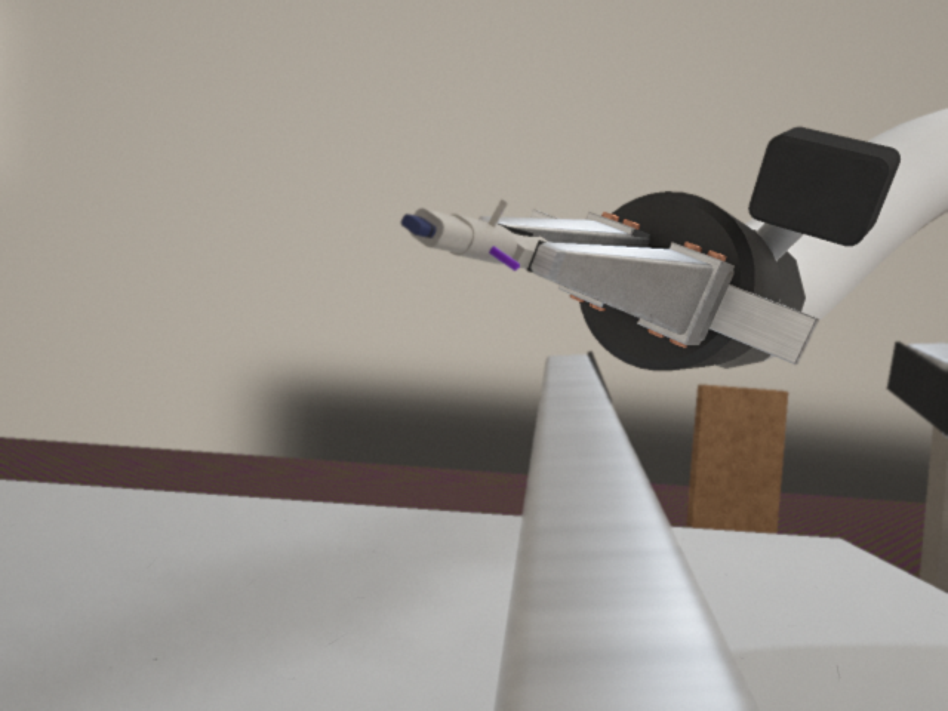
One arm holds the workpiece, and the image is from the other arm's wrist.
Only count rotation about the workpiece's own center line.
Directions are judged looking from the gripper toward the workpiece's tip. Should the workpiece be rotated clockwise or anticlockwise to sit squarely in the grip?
Clockwise

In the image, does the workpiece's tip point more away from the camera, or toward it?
Toward
